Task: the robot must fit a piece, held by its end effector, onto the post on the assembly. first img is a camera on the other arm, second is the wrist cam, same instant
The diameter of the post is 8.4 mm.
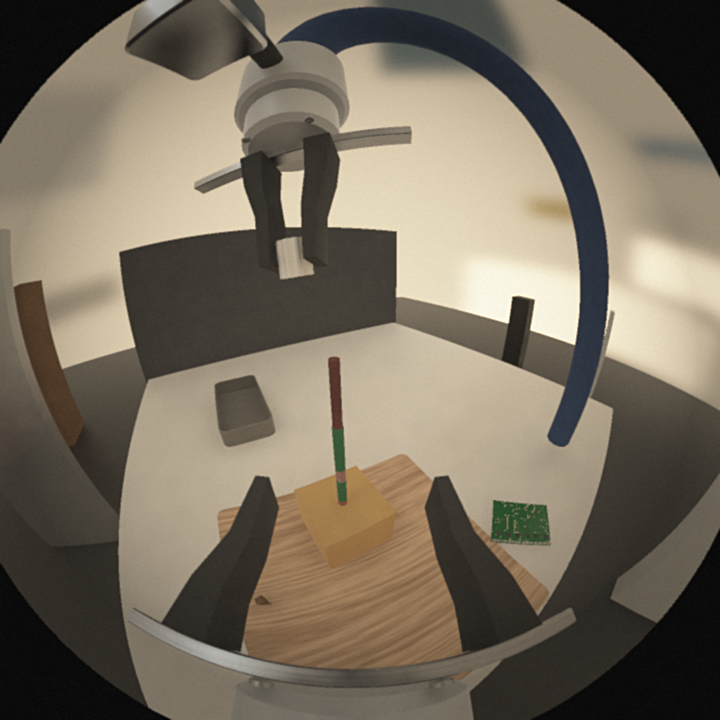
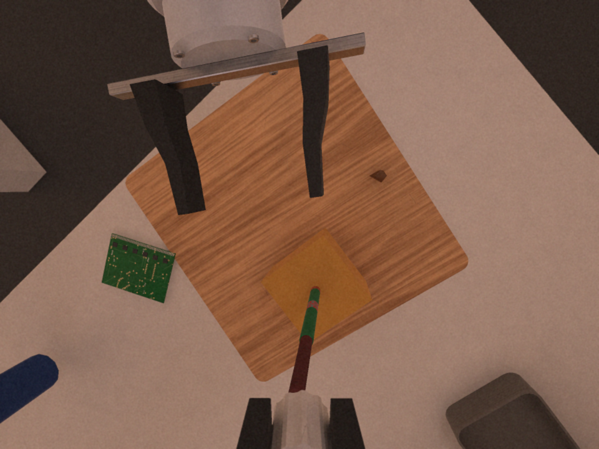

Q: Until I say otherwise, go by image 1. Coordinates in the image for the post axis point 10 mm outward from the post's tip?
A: (333, 345)
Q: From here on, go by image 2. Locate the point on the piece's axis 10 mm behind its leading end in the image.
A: (300, 443)
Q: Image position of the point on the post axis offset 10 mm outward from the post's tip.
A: (293, 410)
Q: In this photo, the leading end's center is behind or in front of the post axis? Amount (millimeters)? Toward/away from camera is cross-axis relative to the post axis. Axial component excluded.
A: In front, 37.1 mm
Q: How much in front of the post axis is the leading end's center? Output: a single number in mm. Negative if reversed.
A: +37.1
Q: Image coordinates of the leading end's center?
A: (300, 414)
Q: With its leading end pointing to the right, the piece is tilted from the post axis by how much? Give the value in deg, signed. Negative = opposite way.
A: -7
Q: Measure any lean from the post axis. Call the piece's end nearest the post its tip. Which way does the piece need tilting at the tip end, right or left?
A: Right
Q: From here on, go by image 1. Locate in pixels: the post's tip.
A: (333, 359)
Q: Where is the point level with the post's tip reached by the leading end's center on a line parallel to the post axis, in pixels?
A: (306, 384)
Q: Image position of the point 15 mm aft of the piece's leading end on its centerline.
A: (293, 246)
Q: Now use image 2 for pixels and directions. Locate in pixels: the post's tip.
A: (296, 396)
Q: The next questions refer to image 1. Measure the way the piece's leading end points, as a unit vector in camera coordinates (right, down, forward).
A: [0.12, 0.94, 0.31]
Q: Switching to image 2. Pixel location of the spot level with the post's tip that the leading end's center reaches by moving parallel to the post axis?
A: (313, 328)
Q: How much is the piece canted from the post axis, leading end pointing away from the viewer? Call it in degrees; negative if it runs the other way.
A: -2
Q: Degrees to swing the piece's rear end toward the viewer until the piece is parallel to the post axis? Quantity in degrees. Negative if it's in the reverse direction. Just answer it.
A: +2
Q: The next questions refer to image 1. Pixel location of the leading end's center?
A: (297, 276)
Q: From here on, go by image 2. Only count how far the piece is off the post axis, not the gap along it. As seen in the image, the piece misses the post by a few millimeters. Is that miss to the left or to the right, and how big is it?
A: To the right, 2.9 mm
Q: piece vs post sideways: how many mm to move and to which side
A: 2.9 mm, left
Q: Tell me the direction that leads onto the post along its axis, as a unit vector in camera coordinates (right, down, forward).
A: [0.11, -0.11, 0.99]
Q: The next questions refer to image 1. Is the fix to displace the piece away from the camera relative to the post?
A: Yes
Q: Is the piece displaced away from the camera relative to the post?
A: No
